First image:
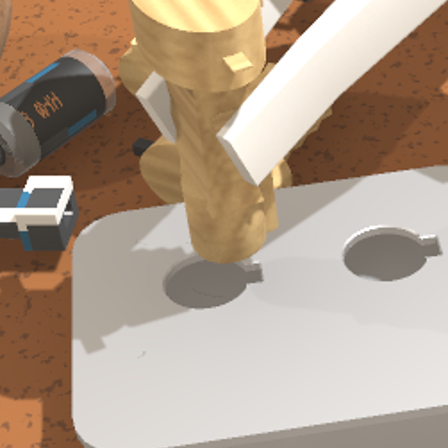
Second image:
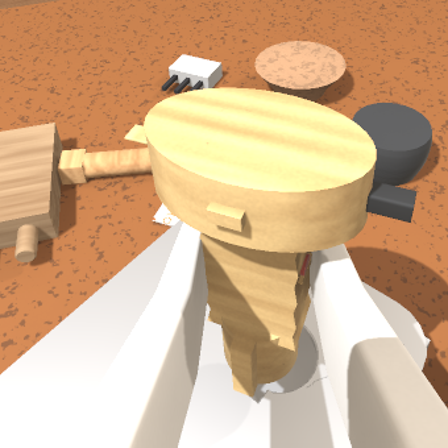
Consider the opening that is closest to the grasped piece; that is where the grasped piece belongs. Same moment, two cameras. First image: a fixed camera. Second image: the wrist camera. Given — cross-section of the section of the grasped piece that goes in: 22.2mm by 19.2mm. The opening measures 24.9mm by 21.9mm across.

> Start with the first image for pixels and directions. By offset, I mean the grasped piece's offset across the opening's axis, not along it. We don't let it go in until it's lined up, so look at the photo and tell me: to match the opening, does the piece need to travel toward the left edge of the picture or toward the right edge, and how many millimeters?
Toward the left edge, 7.3 mm

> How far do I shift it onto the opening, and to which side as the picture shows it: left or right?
7.3 mm to the left

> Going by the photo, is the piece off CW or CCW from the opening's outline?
It's off 18° CCW.

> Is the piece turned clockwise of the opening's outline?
No.

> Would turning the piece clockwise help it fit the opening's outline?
Yes.
